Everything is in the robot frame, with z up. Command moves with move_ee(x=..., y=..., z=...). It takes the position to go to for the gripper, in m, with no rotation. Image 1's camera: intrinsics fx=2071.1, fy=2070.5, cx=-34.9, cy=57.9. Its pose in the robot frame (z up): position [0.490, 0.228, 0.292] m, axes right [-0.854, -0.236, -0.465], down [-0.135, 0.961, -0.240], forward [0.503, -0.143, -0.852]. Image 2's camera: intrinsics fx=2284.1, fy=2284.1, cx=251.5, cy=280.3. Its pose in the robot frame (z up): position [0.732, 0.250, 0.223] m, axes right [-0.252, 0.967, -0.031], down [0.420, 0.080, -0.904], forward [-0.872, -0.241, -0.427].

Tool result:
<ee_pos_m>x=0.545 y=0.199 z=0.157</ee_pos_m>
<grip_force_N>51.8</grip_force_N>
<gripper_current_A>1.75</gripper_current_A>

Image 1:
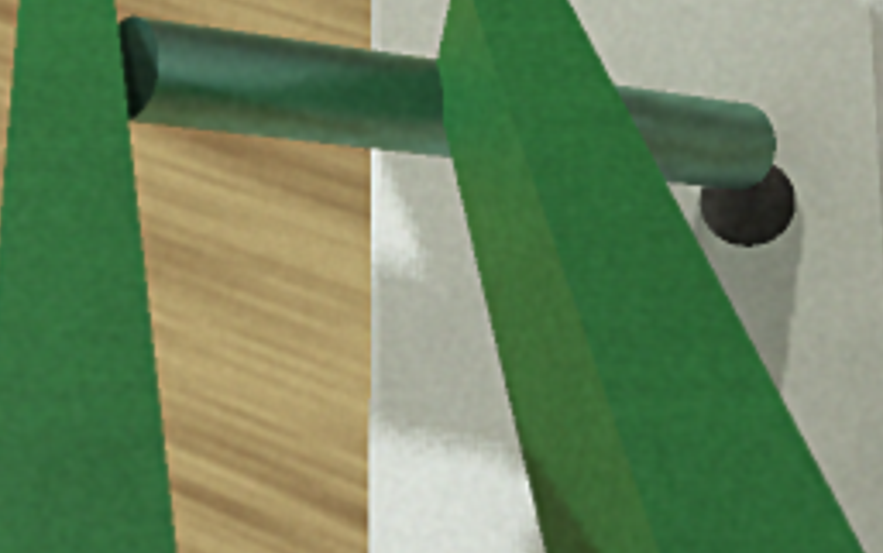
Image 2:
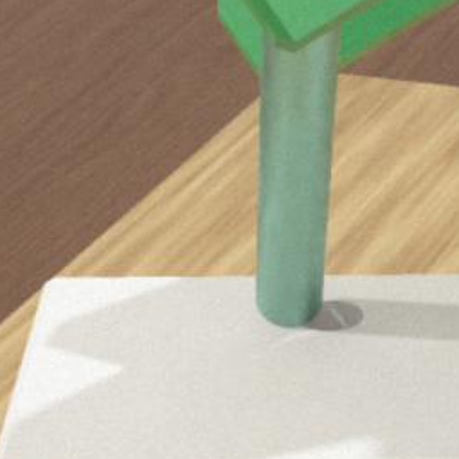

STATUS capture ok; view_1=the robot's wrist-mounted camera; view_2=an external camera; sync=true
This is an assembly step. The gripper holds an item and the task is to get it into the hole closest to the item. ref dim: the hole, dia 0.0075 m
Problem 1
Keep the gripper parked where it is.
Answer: move_ee(x=0.545, y=0.199, z=0.157)
